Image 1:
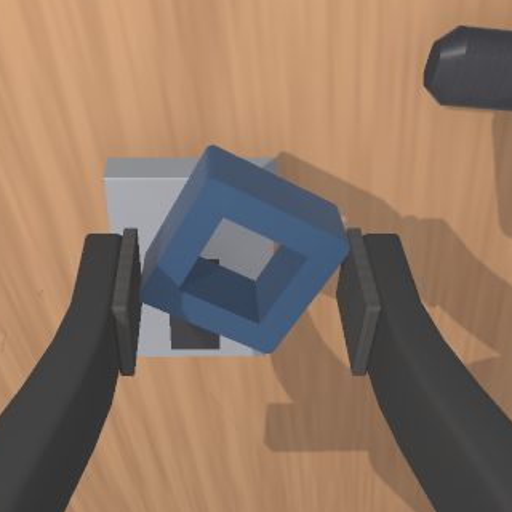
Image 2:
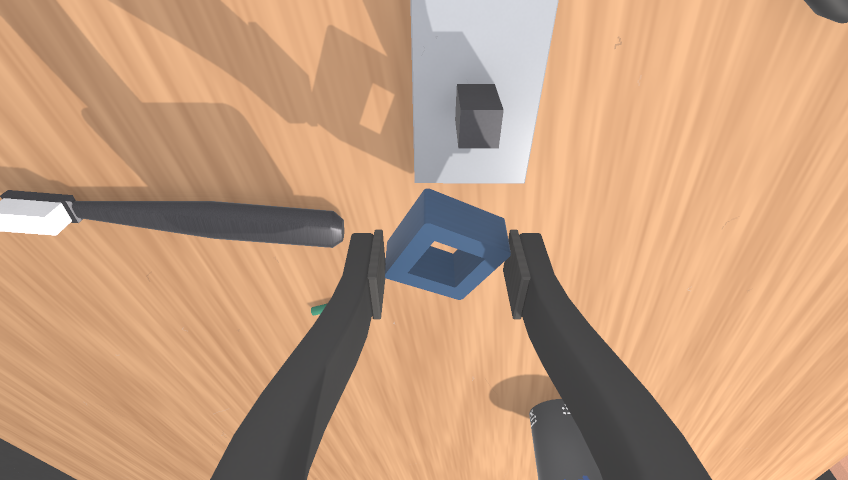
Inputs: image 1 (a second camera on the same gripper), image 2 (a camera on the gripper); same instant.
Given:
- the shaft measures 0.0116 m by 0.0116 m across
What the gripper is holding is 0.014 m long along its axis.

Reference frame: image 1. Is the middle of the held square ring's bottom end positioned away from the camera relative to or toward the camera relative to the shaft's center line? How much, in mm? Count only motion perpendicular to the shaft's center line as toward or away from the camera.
toward, 33.3 mm
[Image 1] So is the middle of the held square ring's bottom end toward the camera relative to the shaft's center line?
yes
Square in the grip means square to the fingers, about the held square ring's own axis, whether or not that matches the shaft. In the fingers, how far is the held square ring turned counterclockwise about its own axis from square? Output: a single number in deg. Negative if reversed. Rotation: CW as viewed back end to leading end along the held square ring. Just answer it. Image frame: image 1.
-28
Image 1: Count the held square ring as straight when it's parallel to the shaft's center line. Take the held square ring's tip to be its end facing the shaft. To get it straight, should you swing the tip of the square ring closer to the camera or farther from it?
closer
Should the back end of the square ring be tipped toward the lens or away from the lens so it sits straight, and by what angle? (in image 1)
Away from the lens, 8°
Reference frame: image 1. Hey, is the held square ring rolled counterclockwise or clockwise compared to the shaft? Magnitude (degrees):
clockwise, 28 degrees
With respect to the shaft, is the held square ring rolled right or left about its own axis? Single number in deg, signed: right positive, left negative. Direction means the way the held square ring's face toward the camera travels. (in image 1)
+28
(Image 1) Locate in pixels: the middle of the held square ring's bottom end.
x=239, y=232
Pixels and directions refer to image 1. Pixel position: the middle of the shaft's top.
x=195, y=332
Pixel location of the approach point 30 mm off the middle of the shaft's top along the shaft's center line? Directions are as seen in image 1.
x=193, y=446
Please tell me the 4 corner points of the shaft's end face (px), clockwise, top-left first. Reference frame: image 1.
x=169, y=315, x=220, y=315, x=219, y=349, x=171, y=349
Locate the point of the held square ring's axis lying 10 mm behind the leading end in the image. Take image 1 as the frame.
x=241, y=261
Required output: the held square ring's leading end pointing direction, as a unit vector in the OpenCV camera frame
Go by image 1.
[0.00, -0.52, 0.85]
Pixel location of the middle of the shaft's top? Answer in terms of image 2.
x=480, y=129
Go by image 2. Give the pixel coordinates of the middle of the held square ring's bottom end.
x=444, y=231
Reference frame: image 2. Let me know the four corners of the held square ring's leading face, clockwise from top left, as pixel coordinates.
x=425, y=186, x=506, y=218, x=458, y=267, x=385, y=243
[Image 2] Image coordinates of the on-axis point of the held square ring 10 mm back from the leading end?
x=445, y=255
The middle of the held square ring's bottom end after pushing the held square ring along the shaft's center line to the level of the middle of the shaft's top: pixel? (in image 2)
x=443, y=223
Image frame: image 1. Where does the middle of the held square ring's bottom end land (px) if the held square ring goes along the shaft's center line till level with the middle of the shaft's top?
x=238, y=220
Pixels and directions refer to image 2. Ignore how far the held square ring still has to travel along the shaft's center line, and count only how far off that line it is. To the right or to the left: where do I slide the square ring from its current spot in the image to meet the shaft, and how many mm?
To the right, 13.9 mm
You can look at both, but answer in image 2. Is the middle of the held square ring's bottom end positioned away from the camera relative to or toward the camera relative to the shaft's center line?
away
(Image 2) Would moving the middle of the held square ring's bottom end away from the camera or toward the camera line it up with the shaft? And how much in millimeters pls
toward, 31.8 mm
